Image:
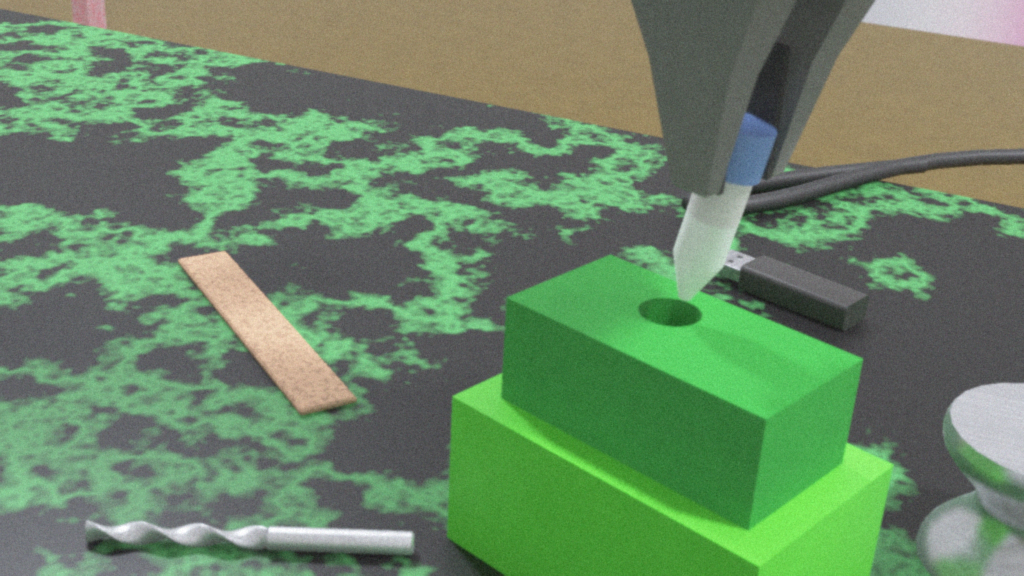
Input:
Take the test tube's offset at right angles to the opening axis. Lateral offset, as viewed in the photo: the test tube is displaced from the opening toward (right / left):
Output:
Right

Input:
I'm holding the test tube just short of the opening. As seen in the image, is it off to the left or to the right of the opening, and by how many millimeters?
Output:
To the right, 3 mm

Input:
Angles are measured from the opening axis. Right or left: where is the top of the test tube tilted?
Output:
right

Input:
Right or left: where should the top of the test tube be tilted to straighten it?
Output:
left

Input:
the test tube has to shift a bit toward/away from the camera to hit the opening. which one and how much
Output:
away, 2 mm

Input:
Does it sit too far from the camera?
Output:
No.
